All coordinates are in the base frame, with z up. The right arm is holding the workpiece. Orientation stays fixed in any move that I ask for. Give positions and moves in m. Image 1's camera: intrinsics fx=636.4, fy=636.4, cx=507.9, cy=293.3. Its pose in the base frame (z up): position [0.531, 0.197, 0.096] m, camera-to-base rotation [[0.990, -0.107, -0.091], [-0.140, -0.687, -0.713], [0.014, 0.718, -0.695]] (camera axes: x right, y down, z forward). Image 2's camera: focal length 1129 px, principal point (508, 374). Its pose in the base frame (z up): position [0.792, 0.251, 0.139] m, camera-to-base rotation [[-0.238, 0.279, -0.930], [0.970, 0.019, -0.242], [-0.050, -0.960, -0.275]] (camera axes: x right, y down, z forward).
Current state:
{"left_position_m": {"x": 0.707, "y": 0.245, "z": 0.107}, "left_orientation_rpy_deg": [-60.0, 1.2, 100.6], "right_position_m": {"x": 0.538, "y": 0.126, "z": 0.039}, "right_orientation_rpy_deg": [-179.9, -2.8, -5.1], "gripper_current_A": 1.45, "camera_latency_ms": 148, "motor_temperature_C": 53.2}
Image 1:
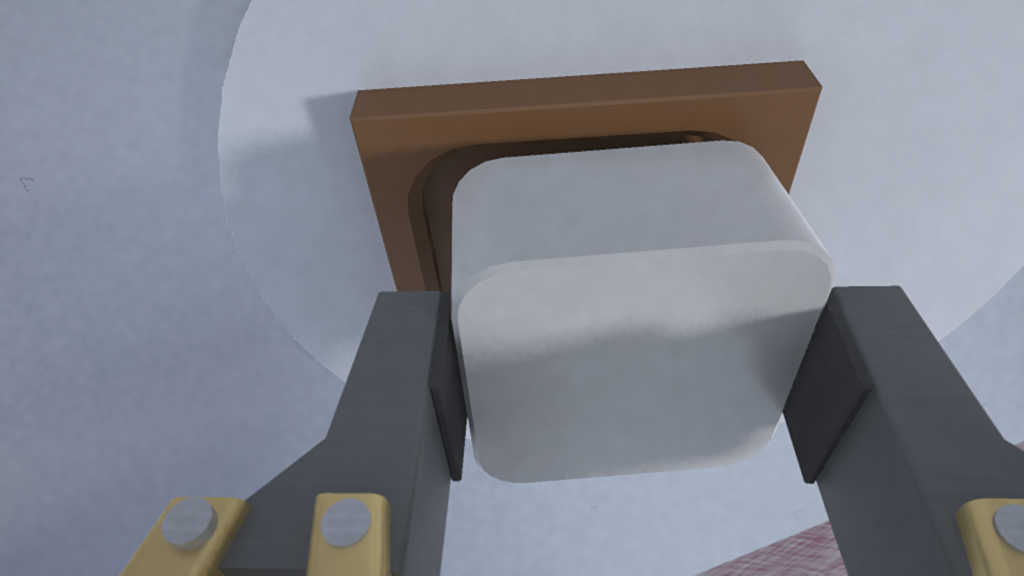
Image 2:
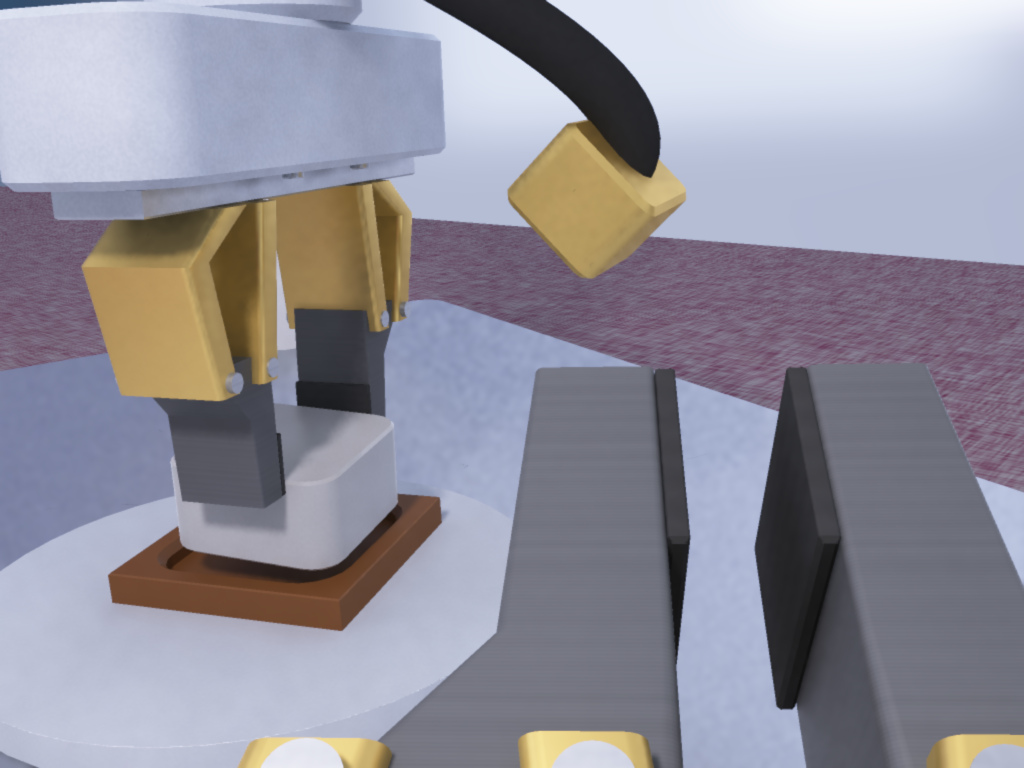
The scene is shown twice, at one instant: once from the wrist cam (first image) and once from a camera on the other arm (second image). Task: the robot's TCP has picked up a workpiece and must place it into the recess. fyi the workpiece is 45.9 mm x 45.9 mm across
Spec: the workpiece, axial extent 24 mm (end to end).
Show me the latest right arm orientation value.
[-179.9, -2.8, -5.1]
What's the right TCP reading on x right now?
0.538
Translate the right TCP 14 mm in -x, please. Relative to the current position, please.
{"x": -0.014, "y": 0.000, "z": 0.000}
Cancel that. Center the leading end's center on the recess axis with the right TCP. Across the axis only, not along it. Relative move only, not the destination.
{"x": -0.004, "y": -0.005, "z": 0.000}
